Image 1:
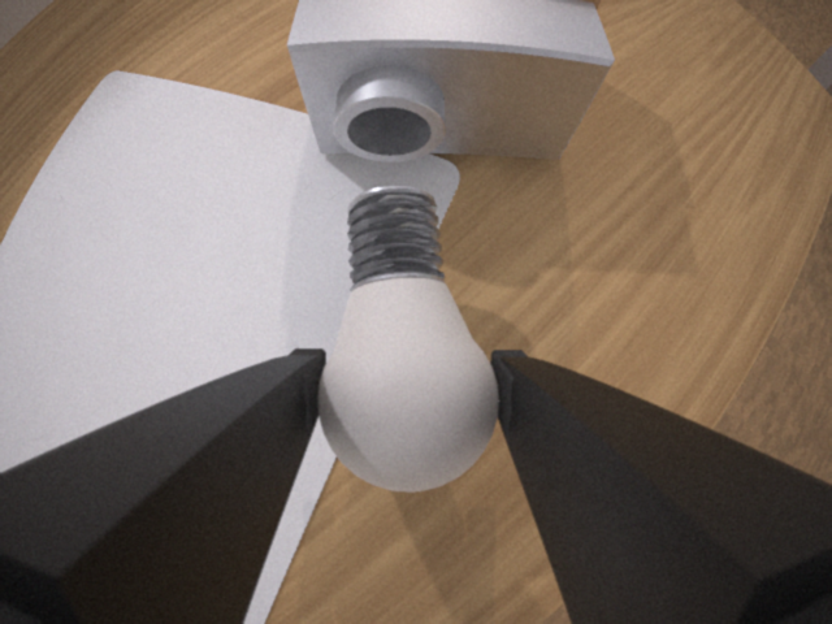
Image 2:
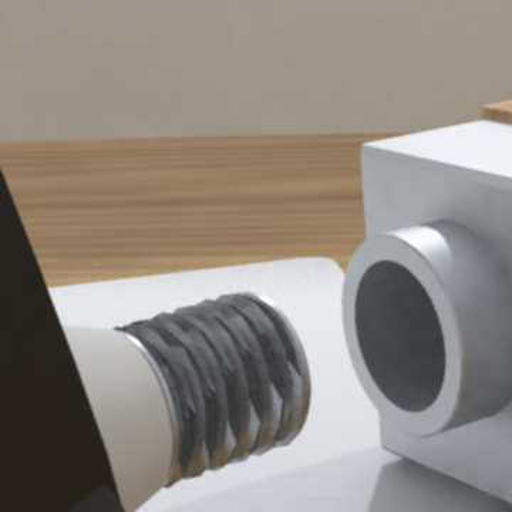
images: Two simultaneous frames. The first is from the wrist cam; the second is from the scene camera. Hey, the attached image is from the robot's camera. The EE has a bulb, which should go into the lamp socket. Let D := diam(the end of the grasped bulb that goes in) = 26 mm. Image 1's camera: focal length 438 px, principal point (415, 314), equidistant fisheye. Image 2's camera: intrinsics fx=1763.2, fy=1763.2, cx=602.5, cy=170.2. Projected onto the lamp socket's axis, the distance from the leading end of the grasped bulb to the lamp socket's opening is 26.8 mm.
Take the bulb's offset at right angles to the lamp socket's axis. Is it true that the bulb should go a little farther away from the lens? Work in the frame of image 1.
Yes

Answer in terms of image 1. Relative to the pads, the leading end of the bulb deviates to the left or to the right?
left

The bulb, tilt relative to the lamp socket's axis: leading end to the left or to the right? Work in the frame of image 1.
left

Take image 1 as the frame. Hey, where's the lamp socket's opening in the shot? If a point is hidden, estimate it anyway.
(389, 133)

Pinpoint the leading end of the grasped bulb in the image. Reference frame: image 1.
(391, 205)

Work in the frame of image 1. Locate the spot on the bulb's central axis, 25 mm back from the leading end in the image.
(398, 289)

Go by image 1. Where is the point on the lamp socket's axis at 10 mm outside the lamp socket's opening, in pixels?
(388, 159)

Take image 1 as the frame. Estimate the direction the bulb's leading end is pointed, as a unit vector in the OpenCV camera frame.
[-0.09, -0.97, 0.21]

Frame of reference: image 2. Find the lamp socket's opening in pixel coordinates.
(398, 336)

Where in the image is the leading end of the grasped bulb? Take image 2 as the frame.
(264, 367)

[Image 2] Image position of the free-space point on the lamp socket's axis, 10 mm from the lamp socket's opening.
(349, 350)

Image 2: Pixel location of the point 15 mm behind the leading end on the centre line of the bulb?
(184, 393)

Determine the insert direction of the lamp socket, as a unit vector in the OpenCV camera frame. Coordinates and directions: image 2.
[0.74, -0.17, 0.64]

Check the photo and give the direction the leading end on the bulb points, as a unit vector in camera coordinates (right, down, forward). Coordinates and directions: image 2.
[0.68, -0.19, 0.71]

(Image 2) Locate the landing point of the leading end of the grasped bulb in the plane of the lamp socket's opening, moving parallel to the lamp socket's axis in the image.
(403, 328)

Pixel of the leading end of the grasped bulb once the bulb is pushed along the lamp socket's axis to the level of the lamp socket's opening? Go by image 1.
(393, 129)
